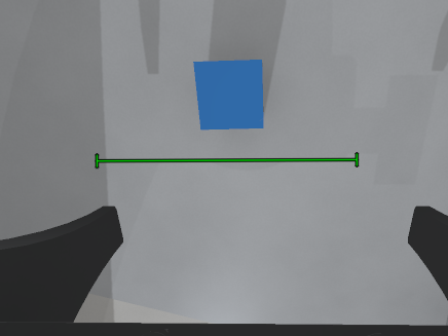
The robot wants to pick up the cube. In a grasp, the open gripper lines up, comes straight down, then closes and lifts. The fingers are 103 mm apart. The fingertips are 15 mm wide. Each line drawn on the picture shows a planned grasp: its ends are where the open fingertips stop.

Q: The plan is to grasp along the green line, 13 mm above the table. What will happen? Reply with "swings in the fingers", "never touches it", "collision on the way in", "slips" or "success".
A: never touches it
